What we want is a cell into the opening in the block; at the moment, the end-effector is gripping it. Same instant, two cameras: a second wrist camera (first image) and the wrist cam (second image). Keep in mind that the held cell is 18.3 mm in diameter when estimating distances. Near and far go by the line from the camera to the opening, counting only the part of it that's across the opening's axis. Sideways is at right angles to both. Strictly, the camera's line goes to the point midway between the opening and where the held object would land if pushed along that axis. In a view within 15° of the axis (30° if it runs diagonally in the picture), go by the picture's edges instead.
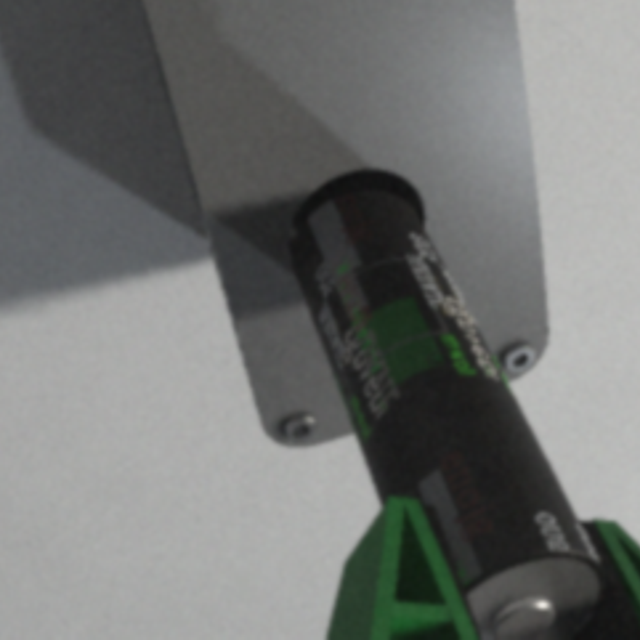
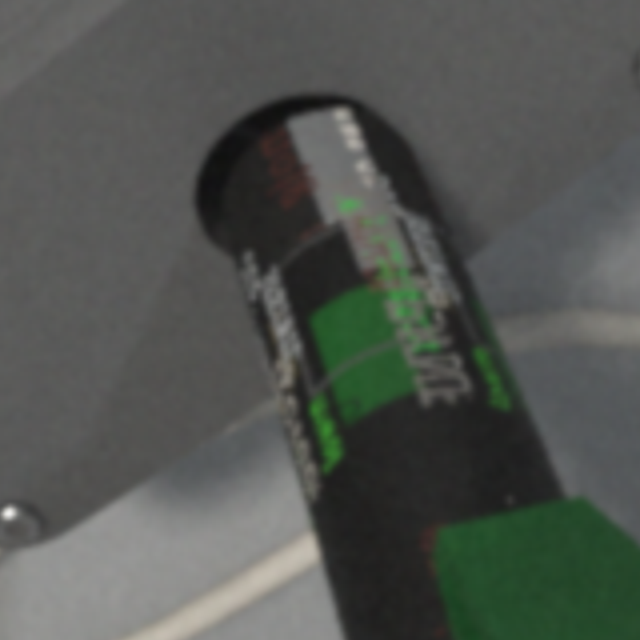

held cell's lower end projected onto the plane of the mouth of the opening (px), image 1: (353, 239)
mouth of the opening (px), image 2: (299, 184)
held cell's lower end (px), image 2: (319, 192)
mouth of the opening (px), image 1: (357, 230)
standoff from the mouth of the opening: 2 mm
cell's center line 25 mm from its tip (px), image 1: (410, 362)
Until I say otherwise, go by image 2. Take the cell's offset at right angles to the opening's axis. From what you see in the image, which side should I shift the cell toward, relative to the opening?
The left
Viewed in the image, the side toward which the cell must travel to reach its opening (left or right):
Left
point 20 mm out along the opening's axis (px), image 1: (400, 319)
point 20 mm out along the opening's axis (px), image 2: (351, 326)
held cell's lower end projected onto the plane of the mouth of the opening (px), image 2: (315, 181)
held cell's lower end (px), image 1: (356, 246)
